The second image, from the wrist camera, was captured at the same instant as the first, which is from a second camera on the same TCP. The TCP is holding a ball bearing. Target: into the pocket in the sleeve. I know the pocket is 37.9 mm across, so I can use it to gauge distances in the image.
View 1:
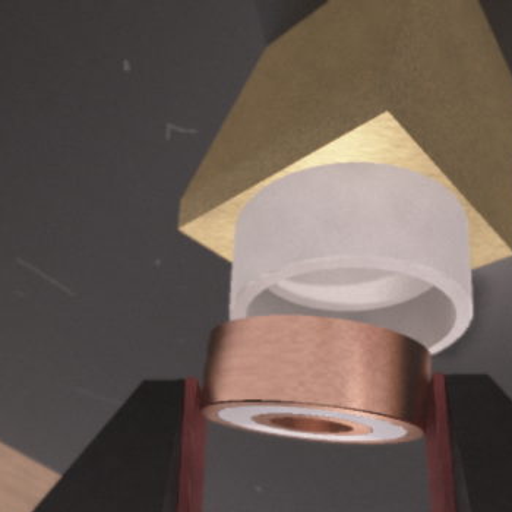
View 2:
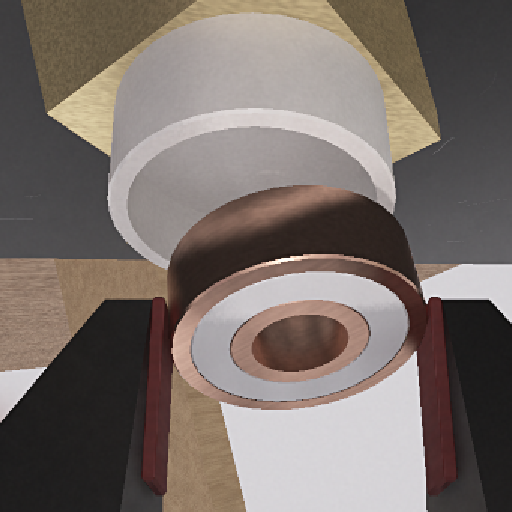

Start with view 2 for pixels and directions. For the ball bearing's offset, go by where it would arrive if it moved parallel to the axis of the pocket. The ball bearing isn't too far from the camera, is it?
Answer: Yes, it is.

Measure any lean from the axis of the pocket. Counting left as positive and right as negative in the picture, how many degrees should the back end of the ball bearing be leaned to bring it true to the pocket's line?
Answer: 5°

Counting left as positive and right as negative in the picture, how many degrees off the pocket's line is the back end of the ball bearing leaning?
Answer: -5°

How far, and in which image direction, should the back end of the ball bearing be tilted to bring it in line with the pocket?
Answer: 5° to the left

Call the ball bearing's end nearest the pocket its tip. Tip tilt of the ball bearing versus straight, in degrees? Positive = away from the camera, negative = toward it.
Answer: +9°

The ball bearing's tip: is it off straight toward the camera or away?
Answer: Away, by 9°.

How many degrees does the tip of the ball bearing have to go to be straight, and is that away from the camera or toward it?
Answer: 9°, toward the camera

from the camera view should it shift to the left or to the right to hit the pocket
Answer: to the left

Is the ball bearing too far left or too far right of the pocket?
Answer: right

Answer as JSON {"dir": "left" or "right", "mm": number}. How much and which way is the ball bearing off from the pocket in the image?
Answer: {"dir": "right", "mm": 5.2}
